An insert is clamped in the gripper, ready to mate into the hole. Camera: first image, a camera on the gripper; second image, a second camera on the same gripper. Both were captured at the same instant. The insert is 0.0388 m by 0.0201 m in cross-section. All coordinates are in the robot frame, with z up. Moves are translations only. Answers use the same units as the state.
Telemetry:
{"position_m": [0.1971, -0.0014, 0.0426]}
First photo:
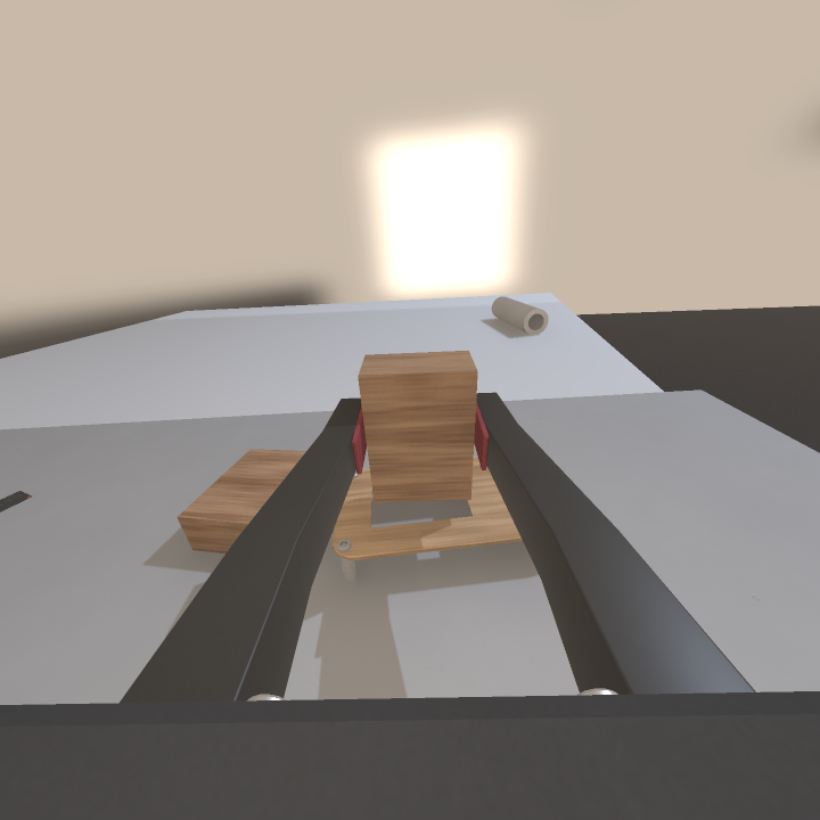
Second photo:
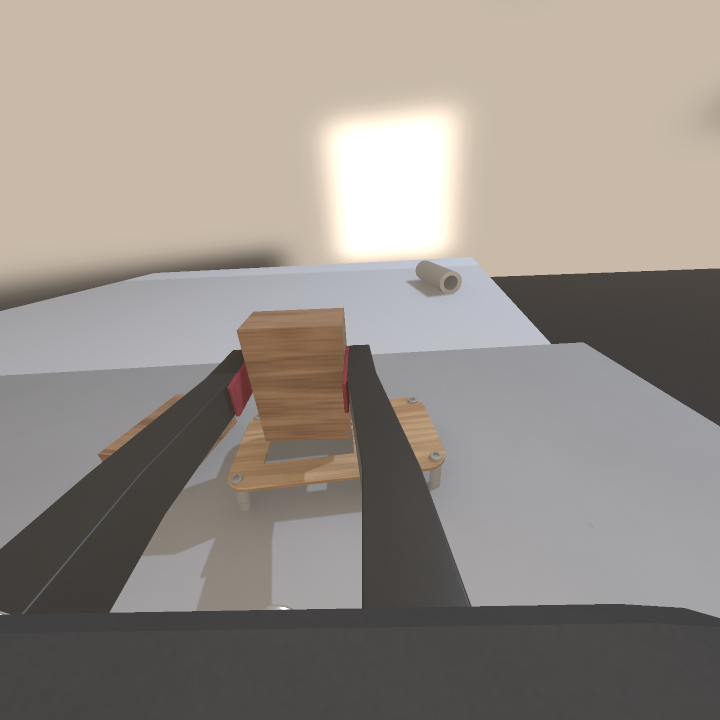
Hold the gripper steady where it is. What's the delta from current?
[0.0000, 0.0000, 0.0000]

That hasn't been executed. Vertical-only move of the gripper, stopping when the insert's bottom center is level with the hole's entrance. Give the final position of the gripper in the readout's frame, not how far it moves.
[0.1971, -0.0014, 0.0318]
